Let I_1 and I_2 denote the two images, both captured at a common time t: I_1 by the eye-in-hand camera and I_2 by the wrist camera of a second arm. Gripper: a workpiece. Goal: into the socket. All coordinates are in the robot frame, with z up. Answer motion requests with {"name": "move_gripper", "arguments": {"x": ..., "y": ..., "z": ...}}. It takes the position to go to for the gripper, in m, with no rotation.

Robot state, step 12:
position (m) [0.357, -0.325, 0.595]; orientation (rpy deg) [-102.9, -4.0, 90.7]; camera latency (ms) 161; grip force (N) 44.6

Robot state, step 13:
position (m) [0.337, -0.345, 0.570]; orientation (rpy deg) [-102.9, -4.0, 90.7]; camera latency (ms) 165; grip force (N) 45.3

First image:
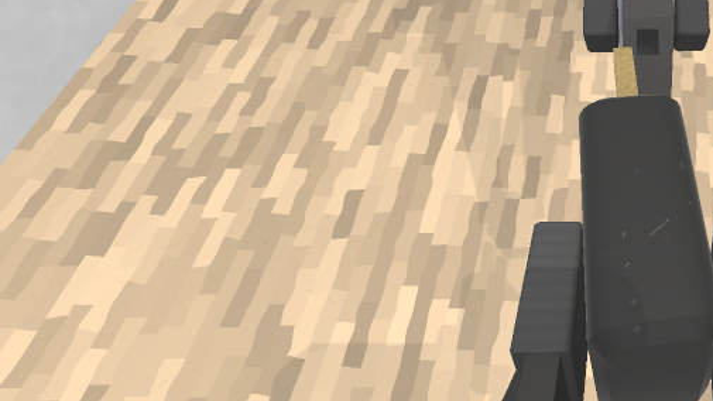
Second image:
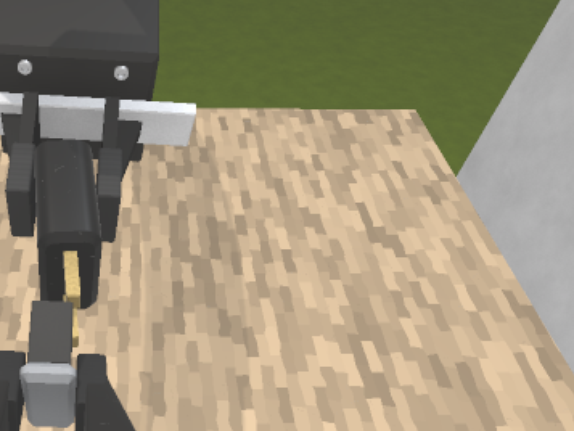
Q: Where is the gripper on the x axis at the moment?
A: 0.337 m

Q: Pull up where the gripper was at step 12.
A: [0.357, -0.325, 0.595]
